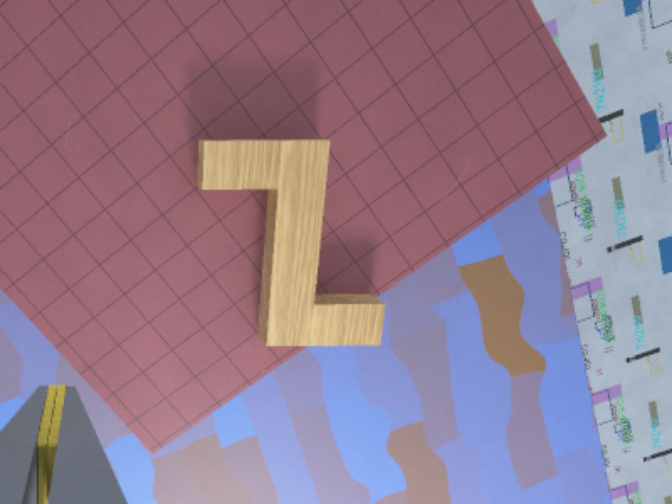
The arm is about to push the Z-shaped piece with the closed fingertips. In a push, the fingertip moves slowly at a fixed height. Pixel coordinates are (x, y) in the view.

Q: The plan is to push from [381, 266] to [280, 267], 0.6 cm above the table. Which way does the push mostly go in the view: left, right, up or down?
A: left

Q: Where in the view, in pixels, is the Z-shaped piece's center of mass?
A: [291, 244]

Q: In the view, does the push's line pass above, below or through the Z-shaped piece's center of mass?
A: Below it

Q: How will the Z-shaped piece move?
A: It slides, and turns clockwise by about 10° (seen from above).
